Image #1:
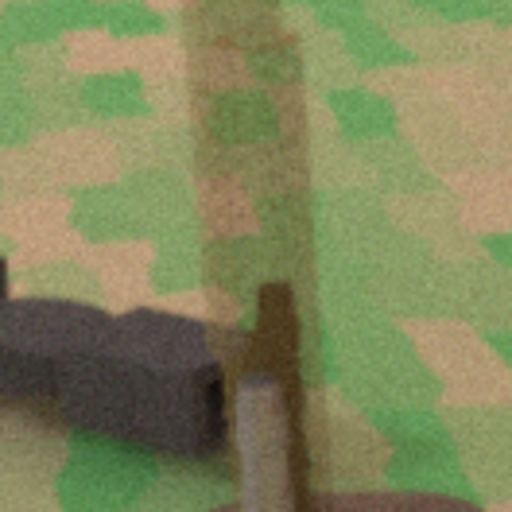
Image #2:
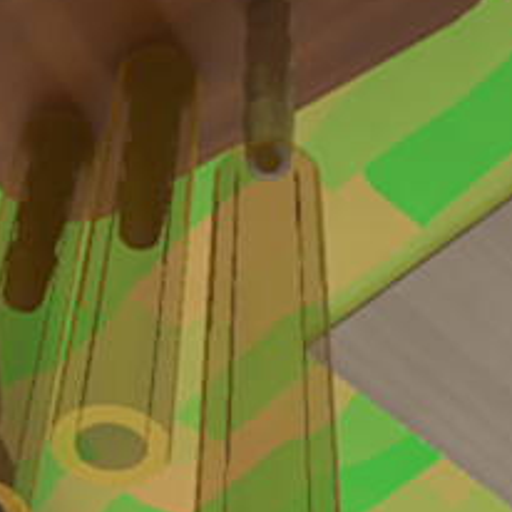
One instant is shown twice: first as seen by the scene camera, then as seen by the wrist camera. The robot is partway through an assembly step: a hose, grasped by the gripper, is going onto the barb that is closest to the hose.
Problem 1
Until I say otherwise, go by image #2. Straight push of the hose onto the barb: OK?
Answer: Yes. It's lined up and straight, so push it straight on.
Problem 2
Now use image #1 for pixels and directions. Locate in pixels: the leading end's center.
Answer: [256, 350]
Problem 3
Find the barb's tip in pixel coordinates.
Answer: [258, 381]
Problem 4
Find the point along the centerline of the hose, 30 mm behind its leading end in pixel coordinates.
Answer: [233, 36]
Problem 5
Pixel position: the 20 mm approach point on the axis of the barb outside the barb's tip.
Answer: [242, 175]
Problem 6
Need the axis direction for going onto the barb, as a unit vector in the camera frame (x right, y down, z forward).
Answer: [0.09, 0.96, 0.26]
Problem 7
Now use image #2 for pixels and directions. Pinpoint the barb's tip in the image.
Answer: [268, 162]
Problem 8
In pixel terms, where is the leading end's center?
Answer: [267, 182]
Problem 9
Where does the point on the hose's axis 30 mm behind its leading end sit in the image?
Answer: [267, 453]
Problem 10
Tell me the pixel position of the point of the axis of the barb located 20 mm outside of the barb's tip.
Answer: [268, 318]
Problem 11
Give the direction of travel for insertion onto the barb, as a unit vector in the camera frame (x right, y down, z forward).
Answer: [0.00, -0.71, 0.70]
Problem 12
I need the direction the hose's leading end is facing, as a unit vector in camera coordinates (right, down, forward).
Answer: [0.00, -0.71, 0.70]
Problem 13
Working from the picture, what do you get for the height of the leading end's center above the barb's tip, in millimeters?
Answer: 3.0 mm
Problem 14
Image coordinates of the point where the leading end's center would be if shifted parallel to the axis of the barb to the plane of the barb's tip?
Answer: [267, 161]
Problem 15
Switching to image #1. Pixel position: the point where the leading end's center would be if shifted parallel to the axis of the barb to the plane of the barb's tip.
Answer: [259, 381]
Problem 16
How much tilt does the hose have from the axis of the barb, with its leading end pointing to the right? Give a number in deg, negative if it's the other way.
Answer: 0.0
